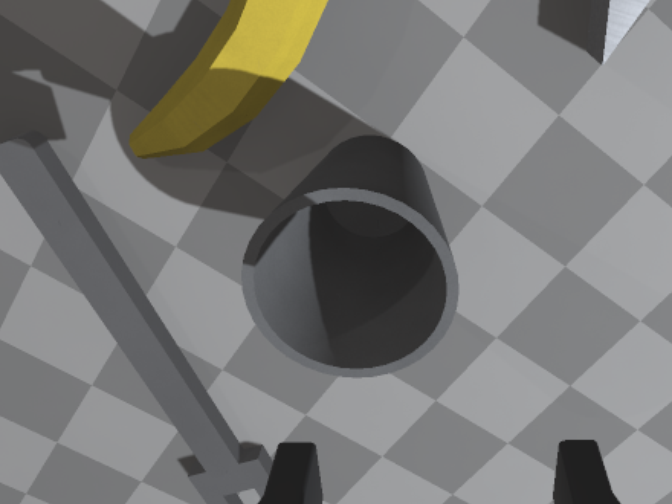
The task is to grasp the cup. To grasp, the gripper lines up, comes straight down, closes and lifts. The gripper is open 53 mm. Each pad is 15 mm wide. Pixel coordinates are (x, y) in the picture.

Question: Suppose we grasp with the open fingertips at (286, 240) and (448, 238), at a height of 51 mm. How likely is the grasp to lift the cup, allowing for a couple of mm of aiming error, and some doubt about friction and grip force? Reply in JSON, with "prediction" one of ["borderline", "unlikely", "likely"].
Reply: {"prediction": "unlikely"}
